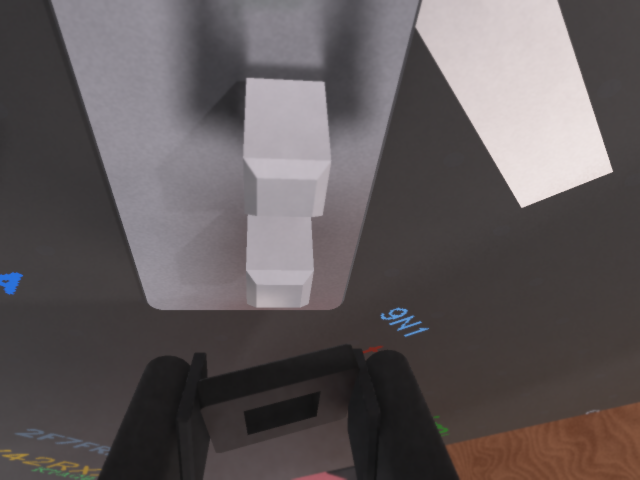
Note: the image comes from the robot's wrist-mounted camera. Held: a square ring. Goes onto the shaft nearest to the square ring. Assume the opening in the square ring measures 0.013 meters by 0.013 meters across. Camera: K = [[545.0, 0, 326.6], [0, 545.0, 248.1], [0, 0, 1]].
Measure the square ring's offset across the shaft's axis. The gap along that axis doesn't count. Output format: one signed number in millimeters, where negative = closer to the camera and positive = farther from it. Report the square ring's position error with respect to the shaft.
5.8
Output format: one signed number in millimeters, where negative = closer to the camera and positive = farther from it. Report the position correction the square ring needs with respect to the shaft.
-5.8
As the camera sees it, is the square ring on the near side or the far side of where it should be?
the far side
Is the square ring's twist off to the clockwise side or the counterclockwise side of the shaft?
counterclockwise
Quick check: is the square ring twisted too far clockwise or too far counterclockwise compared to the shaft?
counterclockwise
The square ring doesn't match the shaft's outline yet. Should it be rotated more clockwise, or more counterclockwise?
It should be rotated more clockwise.
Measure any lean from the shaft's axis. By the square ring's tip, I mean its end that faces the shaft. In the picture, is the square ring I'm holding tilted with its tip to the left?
Yes
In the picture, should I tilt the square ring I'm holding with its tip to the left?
No
